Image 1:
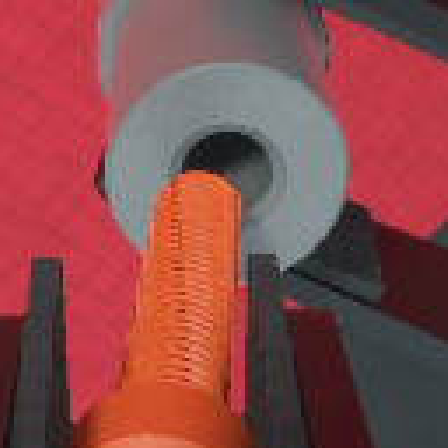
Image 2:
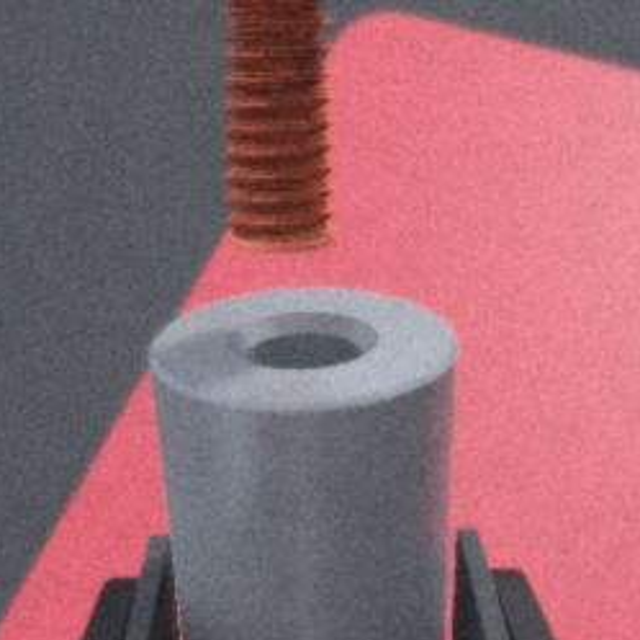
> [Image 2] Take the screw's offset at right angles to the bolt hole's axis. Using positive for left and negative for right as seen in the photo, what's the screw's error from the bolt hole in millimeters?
+1.2 mm
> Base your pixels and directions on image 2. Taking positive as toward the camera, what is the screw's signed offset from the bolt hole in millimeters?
-2.5 mm
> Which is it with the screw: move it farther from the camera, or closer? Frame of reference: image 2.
Move it closer to the camera, 2.5 mm.
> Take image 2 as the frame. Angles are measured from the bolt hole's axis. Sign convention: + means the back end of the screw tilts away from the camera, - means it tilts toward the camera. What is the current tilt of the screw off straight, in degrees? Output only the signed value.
+6
